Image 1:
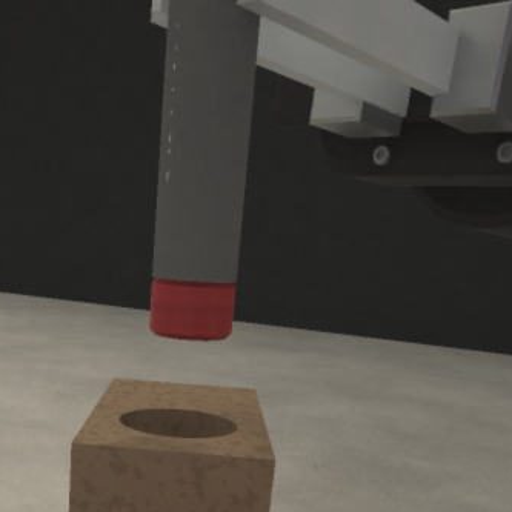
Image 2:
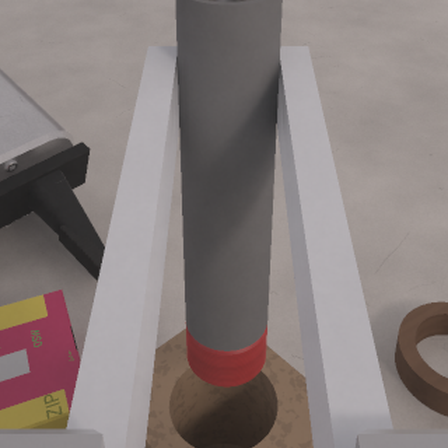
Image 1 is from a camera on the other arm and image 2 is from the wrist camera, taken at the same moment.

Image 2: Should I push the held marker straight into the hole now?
Yes. It's lined up and straight, so guide it straight in.
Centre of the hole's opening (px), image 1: (178, 422)
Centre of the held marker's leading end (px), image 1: (189, 335)
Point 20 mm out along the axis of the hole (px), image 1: (186, 322)
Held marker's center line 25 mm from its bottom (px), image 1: (200, 201)
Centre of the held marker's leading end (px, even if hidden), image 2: (226, 355)
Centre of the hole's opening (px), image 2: (223, 402)
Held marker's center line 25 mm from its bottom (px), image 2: (227, 262)
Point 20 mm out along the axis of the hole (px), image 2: (223, 338)
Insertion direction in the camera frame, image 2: [0.00, 0.89, 0.46]
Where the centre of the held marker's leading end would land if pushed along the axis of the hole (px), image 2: (226, 410)
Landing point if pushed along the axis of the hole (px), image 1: (183, 420)
